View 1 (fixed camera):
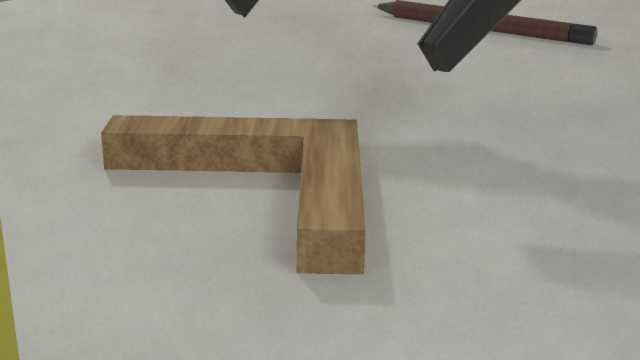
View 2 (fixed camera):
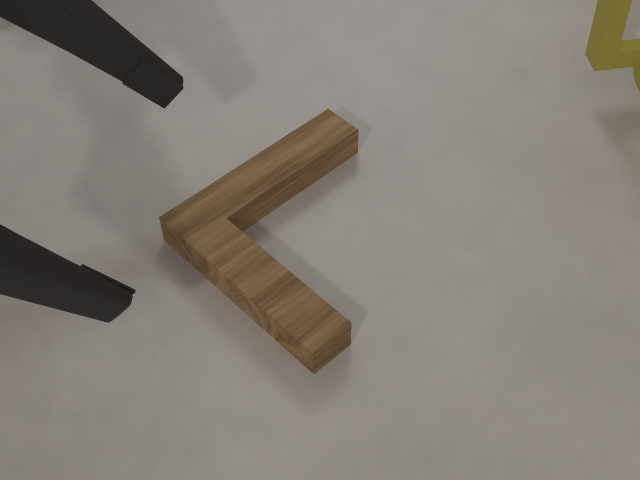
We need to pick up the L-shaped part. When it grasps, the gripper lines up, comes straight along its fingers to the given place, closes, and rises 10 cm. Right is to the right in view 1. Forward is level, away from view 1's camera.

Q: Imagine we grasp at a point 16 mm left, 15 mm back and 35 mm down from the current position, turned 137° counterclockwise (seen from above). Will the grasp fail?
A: No
